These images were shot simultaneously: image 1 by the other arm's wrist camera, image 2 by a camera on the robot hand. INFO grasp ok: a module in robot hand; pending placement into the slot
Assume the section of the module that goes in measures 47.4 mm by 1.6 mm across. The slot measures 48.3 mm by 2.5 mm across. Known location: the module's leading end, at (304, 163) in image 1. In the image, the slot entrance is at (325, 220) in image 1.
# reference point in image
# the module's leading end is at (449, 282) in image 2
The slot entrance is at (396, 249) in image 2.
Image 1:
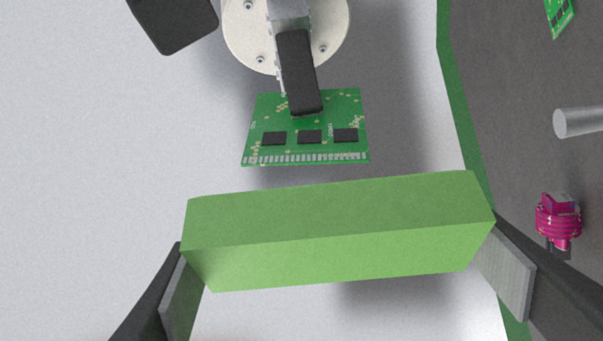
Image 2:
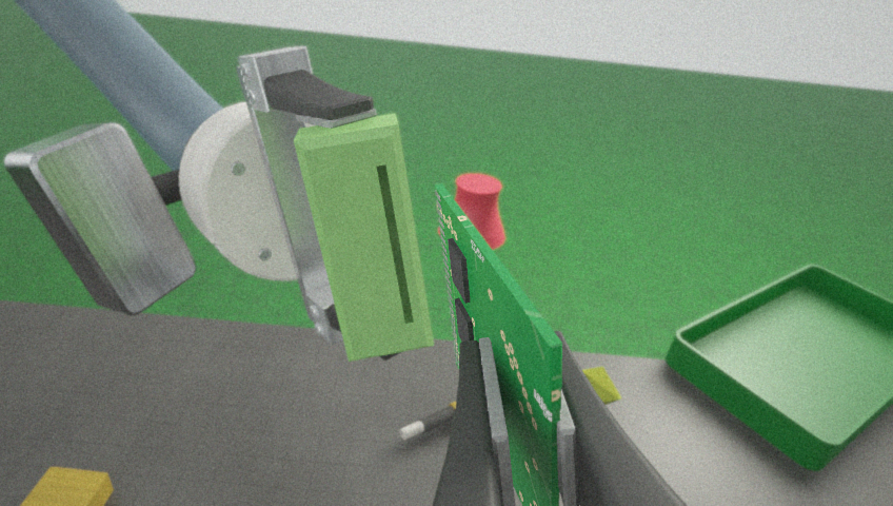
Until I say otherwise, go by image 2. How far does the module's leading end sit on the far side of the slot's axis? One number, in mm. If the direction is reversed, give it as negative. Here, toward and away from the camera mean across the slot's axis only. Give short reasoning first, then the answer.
Image 2: leading end at (449, 282), slot at (396, 249)
Image 1: leading end at (304, 163), slot at (325, 220)
Let g be the gap along the axis, d the offset away from image 2's camera, and s the offset to the right in image 2
s ≈ 10.9 mm
In image 2 it looks 8.6 mm out along the axis: 0.44 g + 0.9 d - 0.08 s = 8.6
In image 1 it looks 21.2 mm out along the axis: 0.86 g - 0.04 d - 0.5 s = 21.2
Solving: g = 30.8 mm, d = -4.5 mm
Final answer: -4.5
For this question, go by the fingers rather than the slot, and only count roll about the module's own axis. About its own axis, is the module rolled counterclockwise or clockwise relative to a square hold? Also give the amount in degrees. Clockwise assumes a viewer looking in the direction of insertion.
Clockwise, 1°
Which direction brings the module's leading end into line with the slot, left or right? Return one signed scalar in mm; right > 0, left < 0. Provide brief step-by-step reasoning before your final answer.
Leading end at (449, 282), slot at (396, 249)
Gap along the axis ≈ 30.7 mm
Pushed straight in, it lands at (432, 227)
Its miss has a component of 40.1 px right
Scale that way ≈ 3.68 px/mm
Offset = 40.1 / 3.68 = 10.9 mm
Final answer: -10.9
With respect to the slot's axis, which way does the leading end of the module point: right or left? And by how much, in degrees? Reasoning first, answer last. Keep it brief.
Leading end at (449, 282)
30 mm back along its center line: (501, 375)
If it were straight, that would be at (476, 369)
The difference has a component of 24.3 px right
At about 5.88 px/mm, that's 24.3 / 5.88 = 4.1 mm
Its back end leans asin(4.1 / 30) = 8° that way, so its leading end points left
Final answer: Left, 8°
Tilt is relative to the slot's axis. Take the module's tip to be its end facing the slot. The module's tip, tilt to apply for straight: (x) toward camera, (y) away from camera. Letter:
y
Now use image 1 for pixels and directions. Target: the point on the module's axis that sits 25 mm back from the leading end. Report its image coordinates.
(306, 122)
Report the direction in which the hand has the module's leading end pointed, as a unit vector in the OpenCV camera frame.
[-0.06, 0.68, -0.73]
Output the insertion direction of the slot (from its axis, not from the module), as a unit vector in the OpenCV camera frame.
[0.05, 0.77, -0.64]
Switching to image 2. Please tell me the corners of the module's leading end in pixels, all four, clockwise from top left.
(434, 186), (442, 185), (461, 359), (455, 361)
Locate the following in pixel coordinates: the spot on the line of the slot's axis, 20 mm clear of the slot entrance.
(401, 285)
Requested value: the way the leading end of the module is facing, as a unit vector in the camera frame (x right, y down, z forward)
[-0.28, -0.47, 0.84]
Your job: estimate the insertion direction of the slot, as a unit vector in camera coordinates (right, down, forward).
[-0.13, -0.42, 0.90]
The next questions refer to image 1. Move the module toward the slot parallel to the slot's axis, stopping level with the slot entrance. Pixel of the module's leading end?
(310, 239)
